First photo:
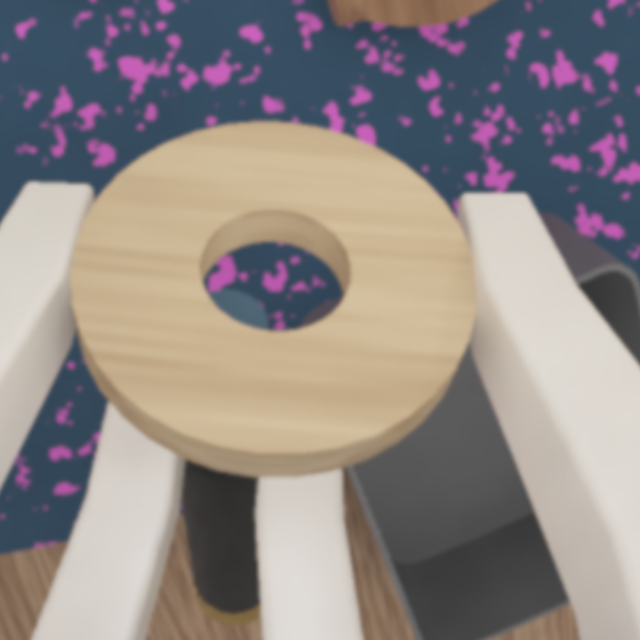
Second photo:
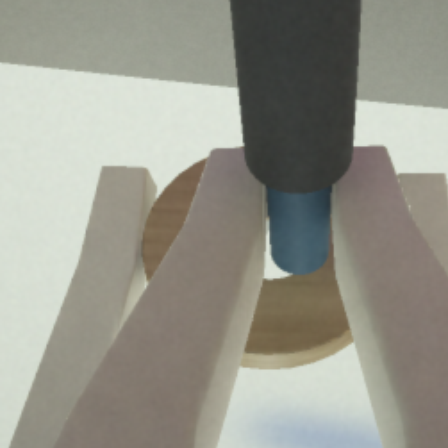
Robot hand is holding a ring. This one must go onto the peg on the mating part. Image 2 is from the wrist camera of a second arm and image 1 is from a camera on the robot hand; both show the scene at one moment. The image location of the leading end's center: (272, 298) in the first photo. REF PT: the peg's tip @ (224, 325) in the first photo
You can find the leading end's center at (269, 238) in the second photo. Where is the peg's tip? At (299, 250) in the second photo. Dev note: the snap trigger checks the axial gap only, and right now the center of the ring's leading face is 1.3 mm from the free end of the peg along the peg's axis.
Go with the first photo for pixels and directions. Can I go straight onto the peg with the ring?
No. Swing the ring's rear end 3° left, pivoting on its leading end. Shift the ring 6.1 mm left and 3.1 mm to the near side. Then push it straight on.
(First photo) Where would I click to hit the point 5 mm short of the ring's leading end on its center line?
(274, 275)
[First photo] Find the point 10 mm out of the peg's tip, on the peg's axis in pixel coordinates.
(222, 279)
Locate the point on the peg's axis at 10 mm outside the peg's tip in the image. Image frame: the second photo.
(299, 277)
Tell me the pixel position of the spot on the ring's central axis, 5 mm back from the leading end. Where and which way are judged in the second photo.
(269, 252)
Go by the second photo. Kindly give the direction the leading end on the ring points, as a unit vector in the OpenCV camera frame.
[-0.02, -0.74, -0.67]
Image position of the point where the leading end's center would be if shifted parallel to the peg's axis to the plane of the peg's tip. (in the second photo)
(269, 234)
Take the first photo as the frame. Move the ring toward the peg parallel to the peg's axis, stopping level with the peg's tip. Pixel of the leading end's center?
(272, 304)
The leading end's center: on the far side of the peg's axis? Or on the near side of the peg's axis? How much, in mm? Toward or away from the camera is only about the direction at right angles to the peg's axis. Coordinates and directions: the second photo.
3.9 mm to the far side
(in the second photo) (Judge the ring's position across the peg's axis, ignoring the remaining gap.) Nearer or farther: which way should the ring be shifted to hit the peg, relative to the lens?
Nearer
